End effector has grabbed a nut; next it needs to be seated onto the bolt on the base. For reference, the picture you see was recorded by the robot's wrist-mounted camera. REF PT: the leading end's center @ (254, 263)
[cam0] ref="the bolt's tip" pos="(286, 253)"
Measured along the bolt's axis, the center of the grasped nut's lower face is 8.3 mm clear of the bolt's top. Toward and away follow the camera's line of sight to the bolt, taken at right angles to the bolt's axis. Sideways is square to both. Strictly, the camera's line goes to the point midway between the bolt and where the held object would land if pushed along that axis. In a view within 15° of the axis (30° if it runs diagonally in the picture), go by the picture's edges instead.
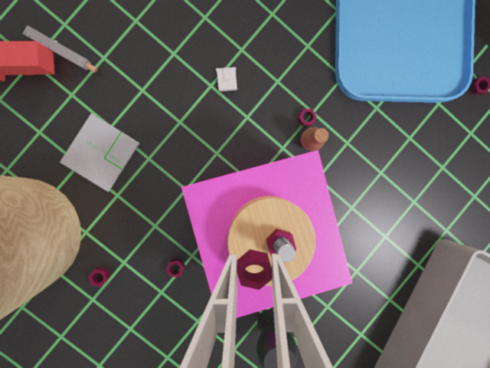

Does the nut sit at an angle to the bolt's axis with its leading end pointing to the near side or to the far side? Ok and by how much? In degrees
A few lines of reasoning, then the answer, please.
Leading end at (254, 263)
10 mm back along its center line: (254, 276)
If it were straight, that would be at (255, 270)
The difference has a component of 5.2 px to the far side
At about 2.09 px/mm, that's 5.2 / 2.09 = 2.5 mm
Its tail end leans asin(2.5 / 10) = 14° that way, so its leading end points to the near side
So: Near side, 14°
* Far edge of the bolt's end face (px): (290, 261)
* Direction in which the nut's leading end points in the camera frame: [0.00, -0.32, 0.95]
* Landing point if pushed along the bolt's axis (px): (253, 258)
